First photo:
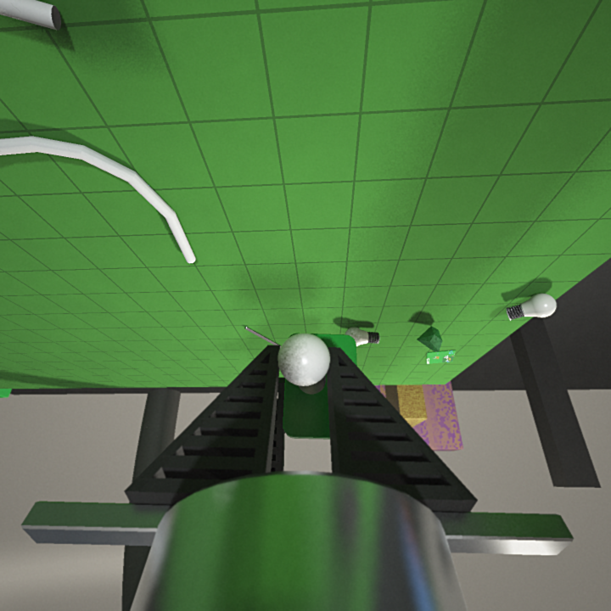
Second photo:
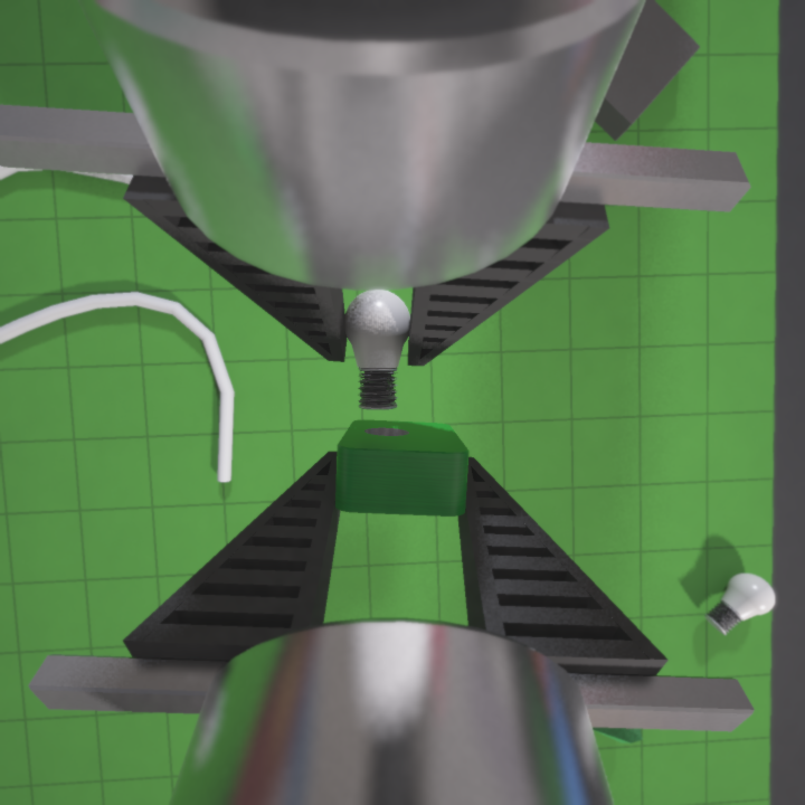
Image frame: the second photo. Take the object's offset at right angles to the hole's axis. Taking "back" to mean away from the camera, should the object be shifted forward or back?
forward
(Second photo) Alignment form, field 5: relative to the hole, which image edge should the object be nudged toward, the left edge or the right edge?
Right edge
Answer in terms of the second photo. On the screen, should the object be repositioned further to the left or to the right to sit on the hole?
It should be repositioned further to the right.
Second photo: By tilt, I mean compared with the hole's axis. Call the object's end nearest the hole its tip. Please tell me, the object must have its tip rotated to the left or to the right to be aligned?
To the left.
